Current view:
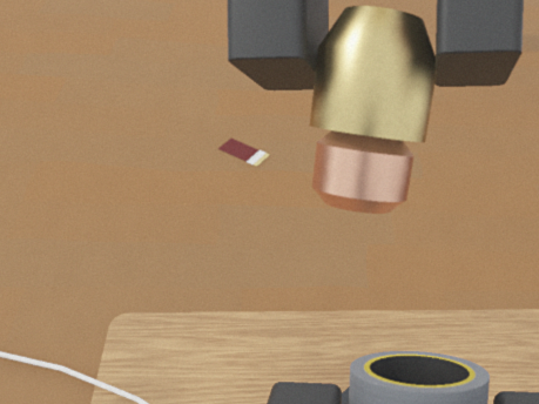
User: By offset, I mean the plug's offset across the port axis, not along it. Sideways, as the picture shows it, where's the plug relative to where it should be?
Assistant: Too far left

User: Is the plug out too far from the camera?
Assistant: Yes

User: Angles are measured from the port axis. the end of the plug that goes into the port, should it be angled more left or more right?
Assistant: right

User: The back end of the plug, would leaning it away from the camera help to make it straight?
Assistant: Yes
